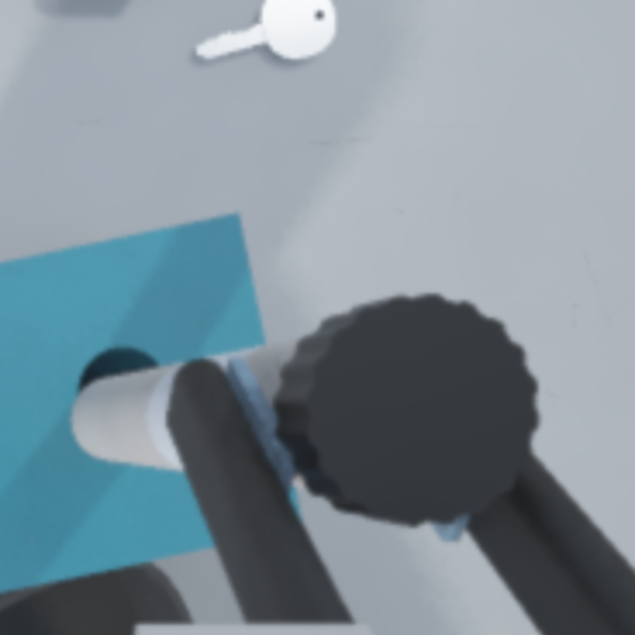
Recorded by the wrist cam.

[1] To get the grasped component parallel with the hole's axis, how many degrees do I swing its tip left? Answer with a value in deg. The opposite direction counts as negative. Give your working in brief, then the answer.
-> Tip at (111, 419)
50 mm back along its center line: (203, 416)
If it were straight, that would be at (203, 416)
The difference has a component of 0.0 px left
At about 8.06 px/mm, that's 0.0 / 8.06 = 0.0 mm
Its back end leans asin(0.0 / 50) = 0° that way
Final answer: 0
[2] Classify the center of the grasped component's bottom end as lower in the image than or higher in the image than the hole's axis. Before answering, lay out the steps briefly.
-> Tip at (111, 419), hole at (122, 392)
Gap along the axis ≈ 0.1 mm
Pushed straight in, it lands at (111, 419)
Its miss has a component of 26.9 px toward the bottom of the picture
Scale that way ≈ 5.81 px/mm
Offset = 26.9 / 5.81 = 4.6 mm
Final answer: Lower
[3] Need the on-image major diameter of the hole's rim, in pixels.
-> 91 px
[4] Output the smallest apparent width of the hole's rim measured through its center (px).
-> 90 px
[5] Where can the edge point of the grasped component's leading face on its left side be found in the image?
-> (74, 419)
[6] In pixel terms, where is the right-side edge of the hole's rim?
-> (168, 392)
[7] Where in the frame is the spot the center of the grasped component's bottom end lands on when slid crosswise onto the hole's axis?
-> (123, 392)
